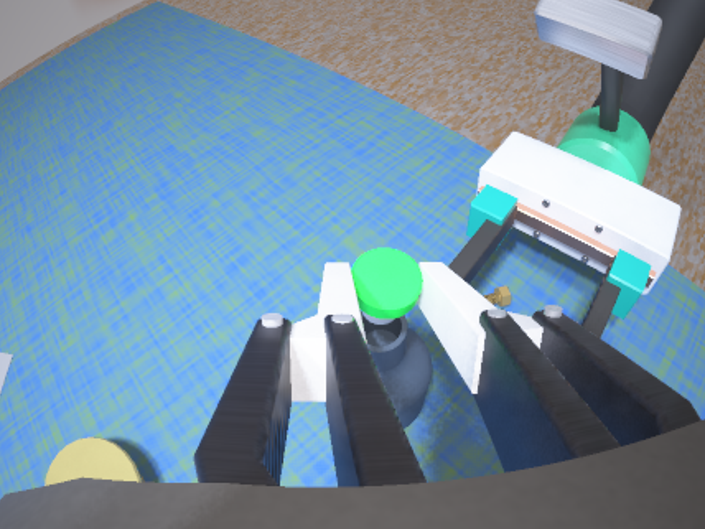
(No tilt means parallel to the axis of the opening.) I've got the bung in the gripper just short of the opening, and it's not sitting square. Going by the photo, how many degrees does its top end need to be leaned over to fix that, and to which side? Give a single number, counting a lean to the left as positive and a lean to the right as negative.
7°
